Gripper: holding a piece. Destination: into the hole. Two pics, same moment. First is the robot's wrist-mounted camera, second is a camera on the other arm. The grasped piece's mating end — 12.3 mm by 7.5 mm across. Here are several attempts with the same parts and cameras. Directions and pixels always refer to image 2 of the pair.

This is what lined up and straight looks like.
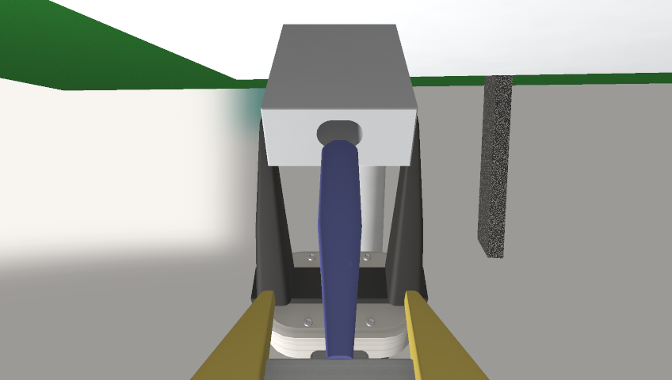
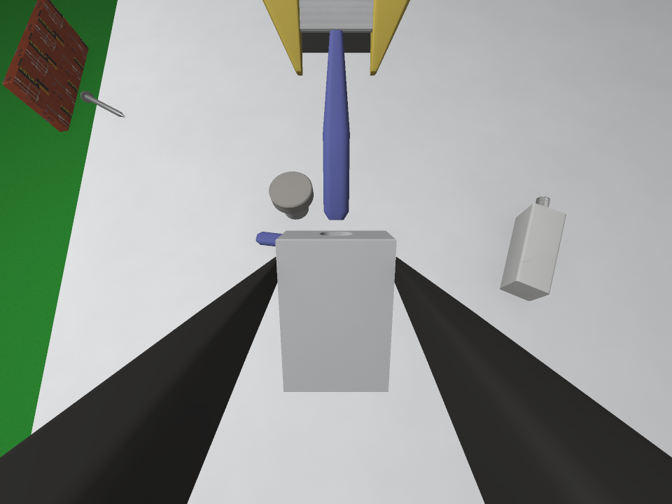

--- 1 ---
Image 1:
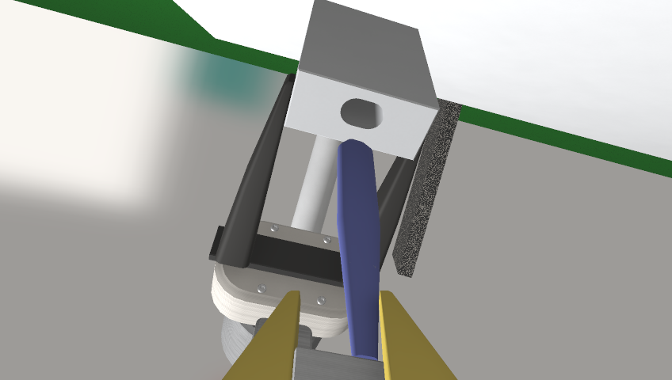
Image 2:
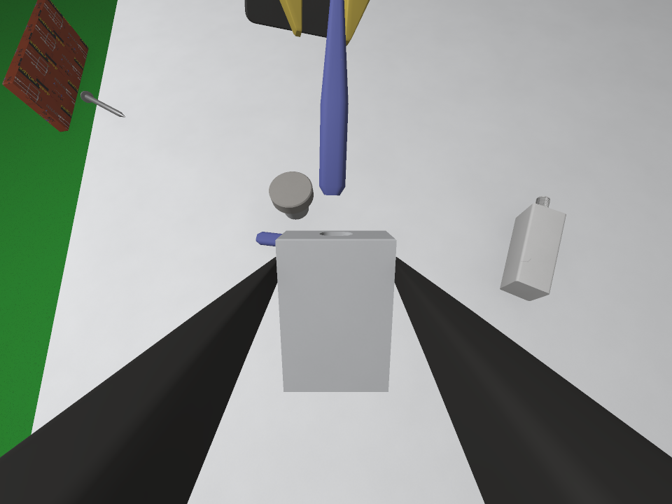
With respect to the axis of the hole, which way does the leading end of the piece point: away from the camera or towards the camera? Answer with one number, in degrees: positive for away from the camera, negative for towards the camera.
-0.7
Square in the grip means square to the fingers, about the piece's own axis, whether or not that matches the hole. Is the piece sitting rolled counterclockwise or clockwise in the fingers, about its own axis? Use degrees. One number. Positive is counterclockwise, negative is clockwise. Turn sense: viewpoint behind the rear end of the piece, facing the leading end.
-19.0
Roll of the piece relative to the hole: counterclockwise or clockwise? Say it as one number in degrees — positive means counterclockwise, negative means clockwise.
-2.6
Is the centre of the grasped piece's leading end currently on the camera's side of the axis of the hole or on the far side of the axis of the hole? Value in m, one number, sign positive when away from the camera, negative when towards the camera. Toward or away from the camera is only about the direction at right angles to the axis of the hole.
-0.0019
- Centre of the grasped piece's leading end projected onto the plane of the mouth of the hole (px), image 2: x=332, y=234
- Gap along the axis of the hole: 0.0186 m

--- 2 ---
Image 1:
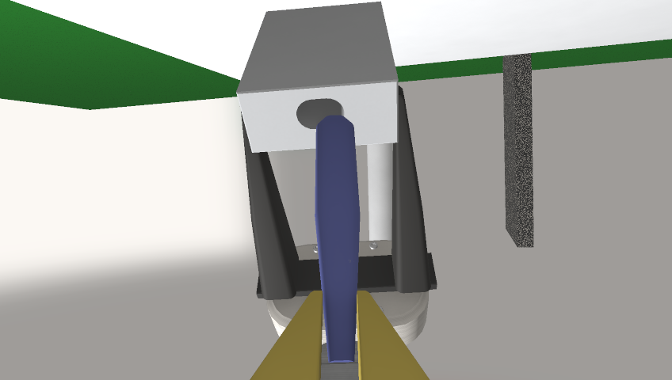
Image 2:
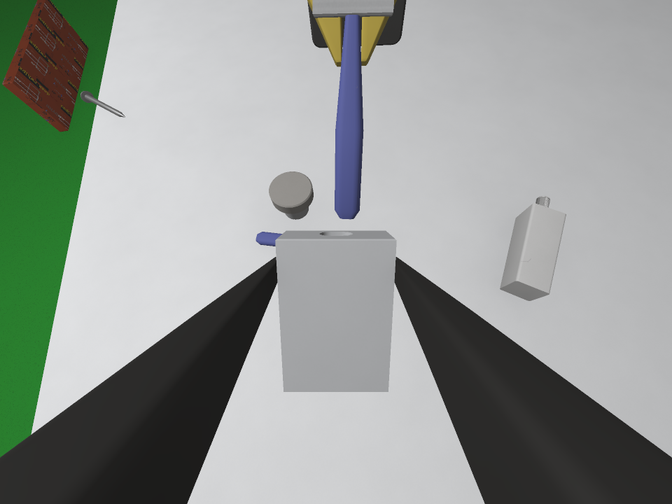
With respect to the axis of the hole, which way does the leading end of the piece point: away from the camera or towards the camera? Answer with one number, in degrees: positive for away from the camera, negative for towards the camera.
9.3
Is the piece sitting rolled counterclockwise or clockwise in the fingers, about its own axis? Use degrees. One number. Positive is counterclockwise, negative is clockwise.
-0.1
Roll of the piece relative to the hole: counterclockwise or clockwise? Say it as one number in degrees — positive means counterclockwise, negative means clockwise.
-4.9
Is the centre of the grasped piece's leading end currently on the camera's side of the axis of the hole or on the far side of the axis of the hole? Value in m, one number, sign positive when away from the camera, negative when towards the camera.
0.0018
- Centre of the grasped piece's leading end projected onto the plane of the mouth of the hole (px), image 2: x=346, y=233
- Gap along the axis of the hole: 0.0076 m

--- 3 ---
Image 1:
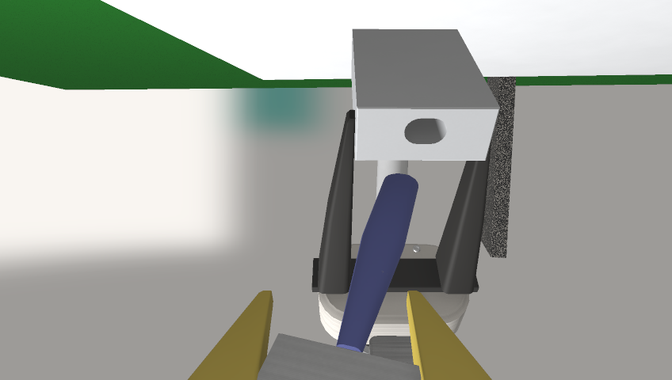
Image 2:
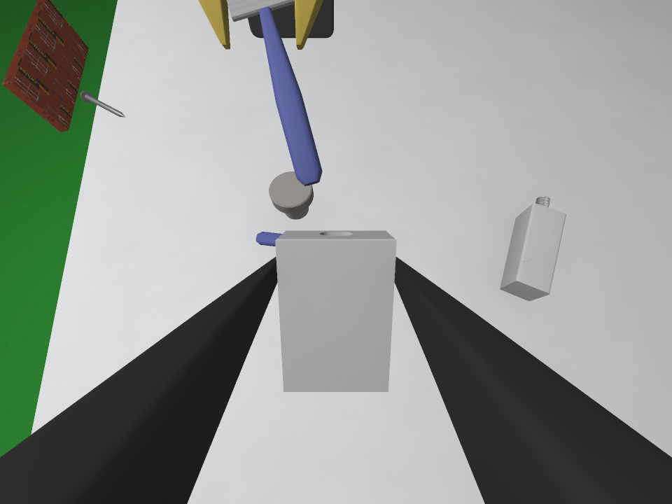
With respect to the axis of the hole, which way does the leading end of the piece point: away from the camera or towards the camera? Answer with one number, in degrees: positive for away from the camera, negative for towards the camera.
-11.9
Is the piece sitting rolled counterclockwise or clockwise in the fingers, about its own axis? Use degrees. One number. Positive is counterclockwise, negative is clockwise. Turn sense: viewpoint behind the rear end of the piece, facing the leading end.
-1.5
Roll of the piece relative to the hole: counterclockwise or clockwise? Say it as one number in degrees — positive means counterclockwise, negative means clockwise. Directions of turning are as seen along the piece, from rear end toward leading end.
0.2
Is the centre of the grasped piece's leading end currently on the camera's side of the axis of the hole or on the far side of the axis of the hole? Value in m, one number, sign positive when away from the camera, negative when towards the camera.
-0.0042
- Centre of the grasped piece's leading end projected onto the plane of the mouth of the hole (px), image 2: x=312, y=235
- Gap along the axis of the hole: 0.0239 m

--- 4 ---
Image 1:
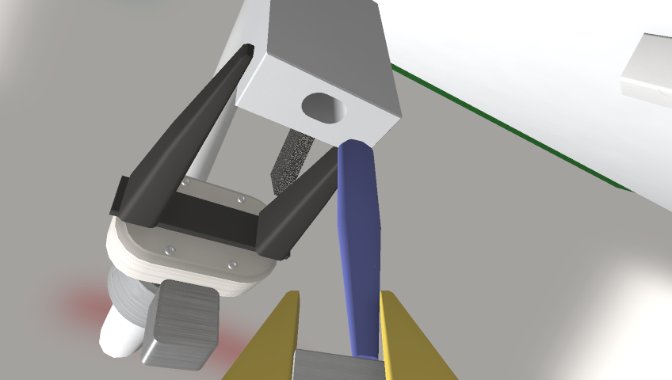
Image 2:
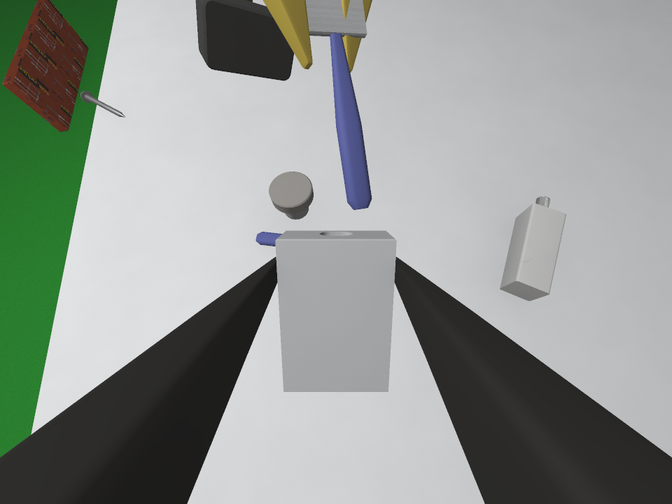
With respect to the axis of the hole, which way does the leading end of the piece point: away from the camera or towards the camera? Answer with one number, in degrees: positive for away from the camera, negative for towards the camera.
-7.1
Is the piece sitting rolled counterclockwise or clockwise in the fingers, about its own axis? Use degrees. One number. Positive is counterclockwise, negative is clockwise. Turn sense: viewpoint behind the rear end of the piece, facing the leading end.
-15.4
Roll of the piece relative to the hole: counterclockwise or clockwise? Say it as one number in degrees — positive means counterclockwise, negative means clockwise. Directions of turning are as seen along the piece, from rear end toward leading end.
17.2
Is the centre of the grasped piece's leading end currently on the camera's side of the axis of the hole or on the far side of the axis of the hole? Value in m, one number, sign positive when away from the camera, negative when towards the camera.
0.0006
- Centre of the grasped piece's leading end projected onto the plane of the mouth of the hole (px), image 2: x=360, y=233
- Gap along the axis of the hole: 0.0121 m

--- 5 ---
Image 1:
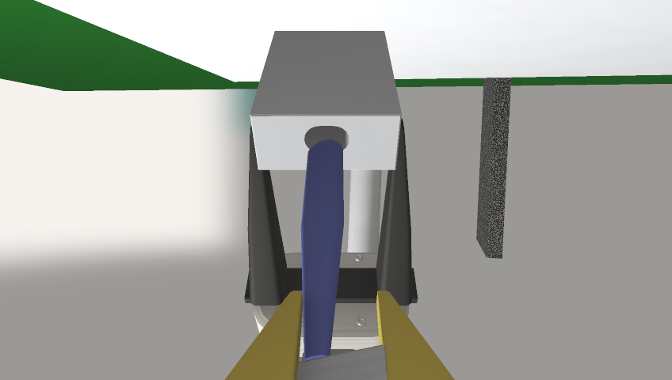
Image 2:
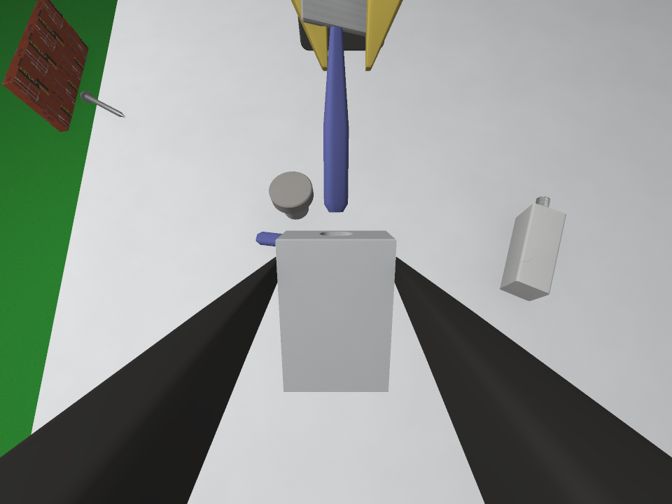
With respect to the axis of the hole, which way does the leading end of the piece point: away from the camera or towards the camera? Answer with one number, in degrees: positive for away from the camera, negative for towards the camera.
-0.1
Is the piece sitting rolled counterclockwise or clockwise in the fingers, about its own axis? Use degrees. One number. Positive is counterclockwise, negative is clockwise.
21.7
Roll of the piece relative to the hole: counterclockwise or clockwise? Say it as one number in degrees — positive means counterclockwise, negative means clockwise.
21.7
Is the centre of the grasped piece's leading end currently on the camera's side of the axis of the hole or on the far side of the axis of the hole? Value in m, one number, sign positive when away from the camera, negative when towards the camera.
0.0043
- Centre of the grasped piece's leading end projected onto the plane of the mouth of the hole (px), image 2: x=336, y=232
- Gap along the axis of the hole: 0.0102 m
